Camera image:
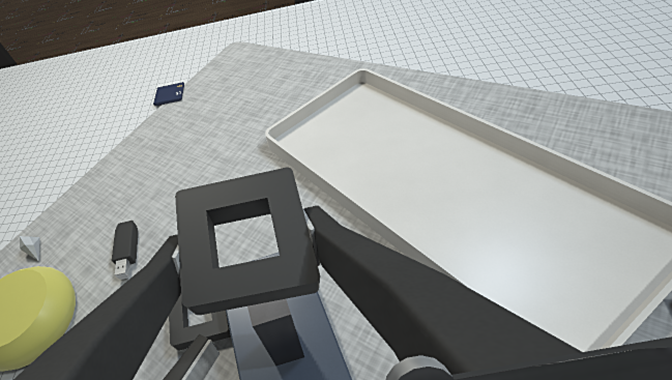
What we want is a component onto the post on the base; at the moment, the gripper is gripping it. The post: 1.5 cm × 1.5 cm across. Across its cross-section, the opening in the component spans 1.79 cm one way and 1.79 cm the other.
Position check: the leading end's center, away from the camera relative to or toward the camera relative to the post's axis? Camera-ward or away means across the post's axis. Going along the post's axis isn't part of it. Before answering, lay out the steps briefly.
Leading end at (246, 246), post at (266, 302)
Gap along the axis ≈ 38.4 mm
Pushed straight on, it lands at (268, 298)
Its miss has a component of 2.4 px away from the camera
Scale that way ≈ 2.44 px/mm
Offset = 2.4 / 2.44 = 1.0 mm
Final answer: Away
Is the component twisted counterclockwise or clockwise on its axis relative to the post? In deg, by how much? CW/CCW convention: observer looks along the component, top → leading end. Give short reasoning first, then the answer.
Across its leading end, its midline runs from (189, 257) to (305, 234)
Matched to the post, that would run from (189, 263) to (303, 228)
So it's rolled about 6° clockwise
Final answer: Clockwise, 6 degrees
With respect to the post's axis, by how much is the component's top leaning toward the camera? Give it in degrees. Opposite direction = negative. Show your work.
Leading end at (246, 246)
10 mm back along its center line: (241, 232)
If it were straight, that would be at (238, 227)
The difference has a component of 4.9 px toward the camera
At about 2.91 px/mm, that's 4.9 / 2.91 = 1.7 mm
Its top leans asin(1.7 / 10) = 10° that way, so its leading end points away from the camera
Final answer: 10
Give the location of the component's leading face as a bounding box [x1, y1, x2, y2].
[185, 184, 320, 316]
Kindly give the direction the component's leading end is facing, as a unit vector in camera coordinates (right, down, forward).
[0.15, 0.46, 0.88]
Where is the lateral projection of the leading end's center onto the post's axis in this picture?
(243, 250)
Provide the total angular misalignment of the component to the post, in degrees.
10 degrees
